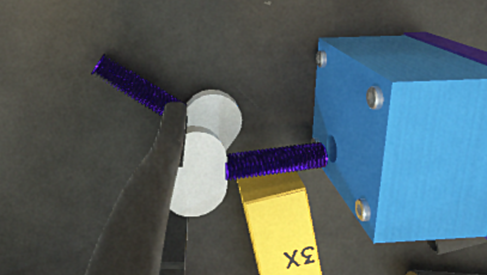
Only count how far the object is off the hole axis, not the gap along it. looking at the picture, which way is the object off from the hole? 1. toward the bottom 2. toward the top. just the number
1

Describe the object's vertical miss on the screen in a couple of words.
Too far down

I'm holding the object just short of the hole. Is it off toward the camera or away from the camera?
It's off away from the camera.

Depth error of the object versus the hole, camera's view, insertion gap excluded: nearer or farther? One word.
farther

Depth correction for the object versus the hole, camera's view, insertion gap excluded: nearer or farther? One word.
nearer

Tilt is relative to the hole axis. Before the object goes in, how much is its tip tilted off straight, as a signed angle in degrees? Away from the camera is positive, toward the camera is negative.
+6°

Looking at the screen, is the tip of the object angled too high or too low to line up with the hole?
Too high

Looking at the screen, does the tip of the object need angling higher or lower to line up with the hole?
Lower
